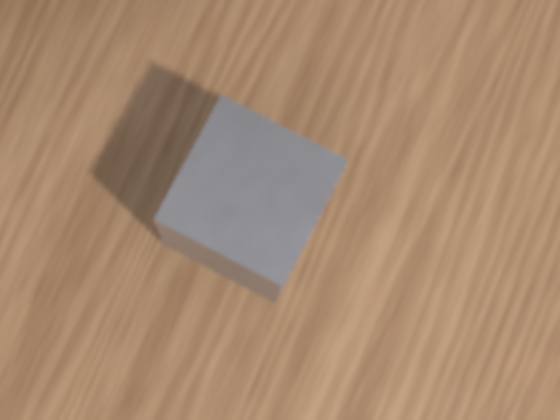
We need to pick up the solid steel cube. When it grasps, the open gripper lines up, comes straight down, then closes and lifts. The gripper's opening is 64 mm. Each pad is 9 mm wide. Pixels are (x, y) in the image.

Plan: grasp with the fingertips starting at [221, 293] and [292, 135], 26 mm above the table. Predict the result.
It's held firmly, and lifts cleanly.
